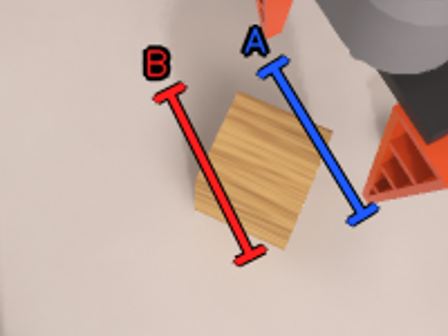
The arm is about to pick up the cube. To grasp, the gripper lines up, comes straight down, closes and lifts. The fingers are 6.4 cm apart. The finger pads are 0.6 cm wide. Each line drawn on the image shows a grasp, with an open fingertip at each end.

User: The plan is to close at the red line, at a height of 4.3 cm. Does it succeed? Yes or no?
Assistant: No
